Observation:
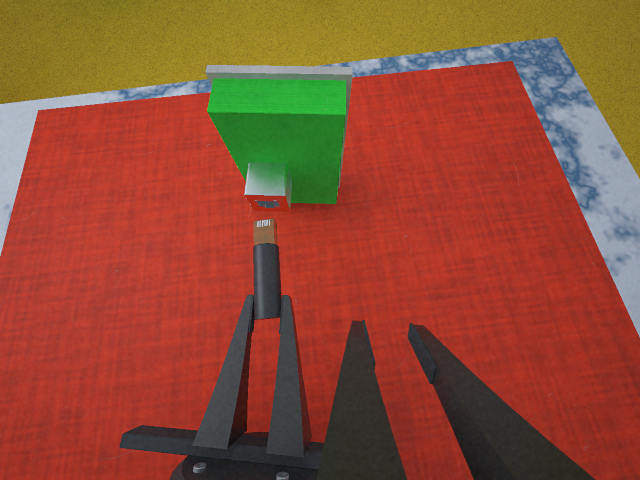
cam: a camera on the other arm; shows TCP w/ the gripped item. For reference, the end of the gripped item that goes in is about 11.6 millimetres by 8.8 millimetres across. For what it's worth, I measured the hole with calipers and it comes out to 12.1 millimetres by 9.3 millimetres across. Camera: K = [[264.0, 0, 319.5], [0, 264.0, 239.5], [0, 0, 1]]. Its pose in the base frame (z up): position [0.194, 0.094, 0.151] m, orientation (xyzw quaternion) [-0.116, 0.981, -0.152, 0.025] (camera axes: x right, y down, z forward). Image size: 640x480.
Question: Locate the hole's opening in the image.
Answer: (268, 203)
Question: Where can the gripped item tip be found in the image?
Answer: (265, 221)
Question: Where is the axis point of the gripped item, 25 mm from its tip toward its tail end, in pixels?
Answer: (266, 264)
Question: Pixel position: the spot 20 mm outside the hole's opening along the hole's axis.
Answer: (264, 236)
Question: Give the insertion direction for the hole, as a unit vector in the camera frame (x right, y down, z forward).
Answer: [0.04, -0.95, 0.30]
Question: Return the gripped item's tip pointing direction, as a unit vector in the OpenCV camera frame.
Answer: [-0.10, -0.95, 0.30]
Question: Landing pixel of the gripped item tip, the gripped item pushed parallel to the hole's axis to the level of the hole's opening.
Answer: (267, 203)
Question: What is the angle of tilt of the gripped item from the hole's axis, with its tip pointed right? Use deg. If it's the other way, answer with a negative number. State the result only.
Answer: -7
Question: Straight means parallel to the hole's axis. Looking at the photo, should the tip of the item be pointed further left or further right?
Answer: It should be pointed further right.
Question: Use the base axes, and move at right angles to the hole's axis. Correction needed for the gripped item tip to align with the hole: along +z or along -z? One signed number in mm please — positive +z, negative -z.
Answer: 0.0
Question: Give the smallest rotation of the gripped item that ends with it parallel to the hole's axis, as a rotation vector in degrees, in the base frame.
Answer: [0, 0, -8]
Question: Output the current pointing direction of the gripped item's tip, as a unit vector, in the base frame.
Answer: [0.33, -0.95, 0.01]
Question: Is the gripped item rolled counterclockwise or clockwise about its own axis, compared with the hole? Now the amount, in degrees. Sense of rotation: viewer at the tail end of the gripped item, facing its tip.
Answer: 7° counterclockwise
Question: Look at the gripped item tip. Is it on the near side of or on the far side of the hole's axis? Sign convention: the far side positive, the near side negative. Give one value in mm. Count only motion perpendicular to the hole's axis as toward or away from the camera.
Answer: 0.2
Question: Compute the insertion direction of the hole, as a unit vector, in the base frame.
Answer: [0.20, -0.98, 0.00]
